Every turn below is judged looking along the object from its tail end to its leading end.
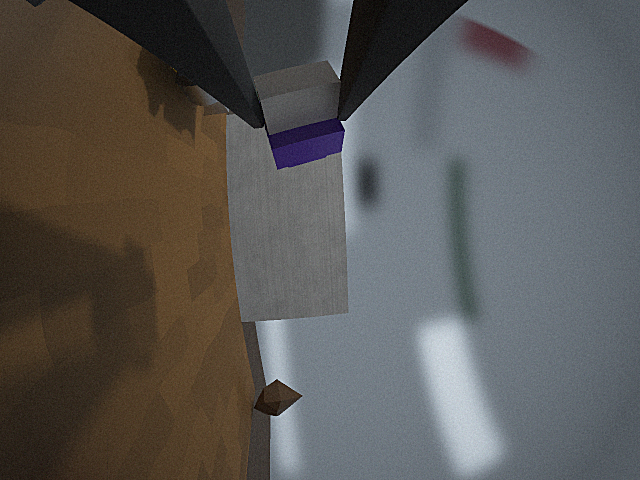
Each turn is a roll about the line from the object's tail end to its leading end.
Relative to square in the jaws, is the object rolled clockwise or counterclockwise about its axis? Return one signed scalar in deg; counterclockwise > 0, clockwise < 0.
13
